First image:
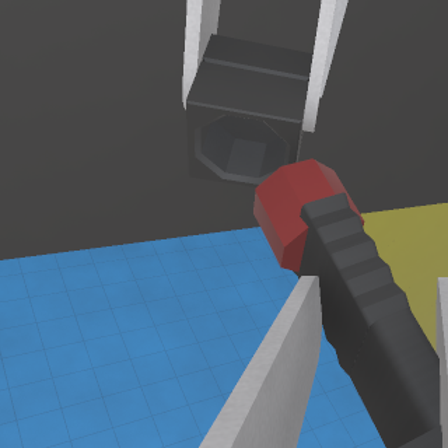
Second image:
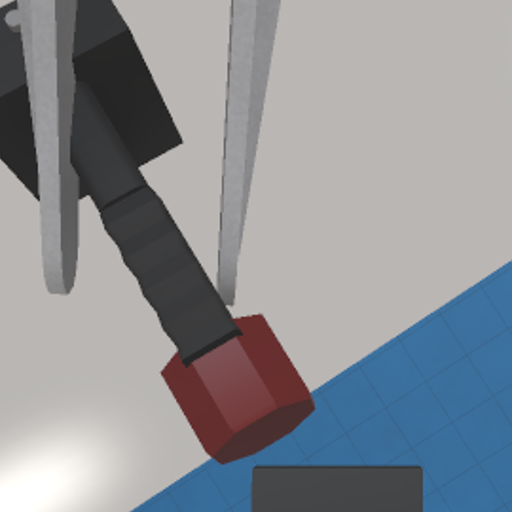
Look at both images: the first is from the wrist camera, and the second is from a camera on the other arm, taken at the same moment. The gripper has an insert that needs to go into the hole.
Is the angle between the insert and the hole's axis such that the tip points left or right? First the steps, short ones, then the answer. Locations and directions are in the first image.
Tip at (292, 188)
50 mm back along its center line: (410, 403)
If it were straight, that would be at (247, 427)
The difference has a component of 159.3 px right
At about 6.06 px/mm, that's 159.3 / 6.06 = 26.3 mm
Its tail end leans asin(26.3 / 50) = 32° that way, so its tip points left
=> Left
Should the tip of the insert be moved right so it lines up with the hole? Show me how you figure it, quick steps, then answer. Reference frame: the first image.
Tip at (292, 188), hole at (242, 151)
Gap along the axis ≈ 6.6 mm
Pushed straight in, it lands at (296, 165)
Its miss has a component of 56.0 px right
Scale that way ≈ 4.87 px/mm
Offset = 56.0 / 4.87 = 11.5 mm
=> No
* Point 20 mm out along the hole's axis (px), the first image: (222, 226)
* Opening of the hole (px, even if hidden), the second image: (342, 475)
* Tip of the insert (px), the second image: (265, 432)
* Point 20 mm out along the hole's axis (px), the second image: (343, 341)
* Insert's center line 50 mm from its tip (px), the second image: (110, 171)
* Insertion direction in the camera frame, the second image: [0.00, 0.98, -0.21]
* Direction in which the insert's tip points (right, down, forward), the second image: [0.52, 0.82, -0.21]
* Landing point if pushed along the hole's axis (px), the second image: (264, 477)
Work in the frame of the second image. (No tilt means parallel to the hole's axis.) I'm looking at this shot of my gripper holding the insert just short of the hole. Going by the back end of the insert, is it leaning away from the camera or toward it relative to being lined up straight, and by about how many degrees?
Away from the camera, 6°
